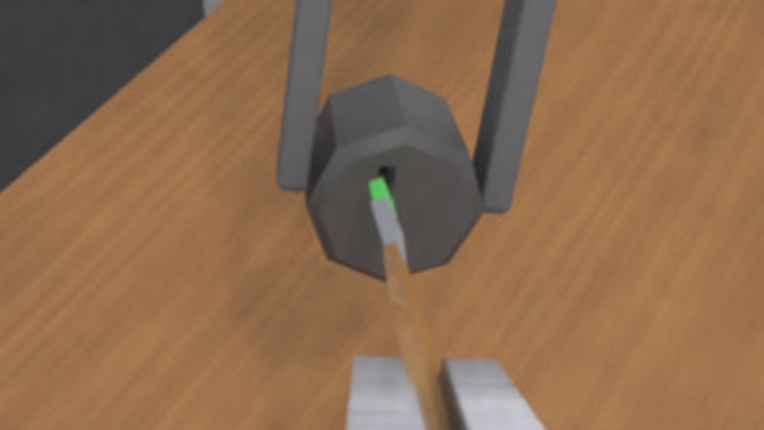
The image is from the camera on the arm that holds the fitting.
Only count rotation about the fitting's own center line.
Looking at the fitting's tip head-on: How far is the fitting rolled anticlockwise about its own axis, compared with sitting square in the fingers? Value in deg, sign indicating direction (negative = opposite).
-28
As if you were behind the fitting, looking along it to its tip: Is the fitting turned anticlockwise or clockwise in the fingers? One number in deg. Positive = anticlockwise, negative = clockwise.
28
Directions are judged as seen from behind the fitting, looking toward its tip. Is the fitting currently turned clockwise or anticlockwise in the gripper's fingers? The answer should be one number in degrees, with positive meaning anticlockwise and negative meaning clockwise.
28
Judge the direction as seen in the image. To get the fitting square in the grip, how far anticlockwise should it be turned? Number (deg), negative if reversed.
-28
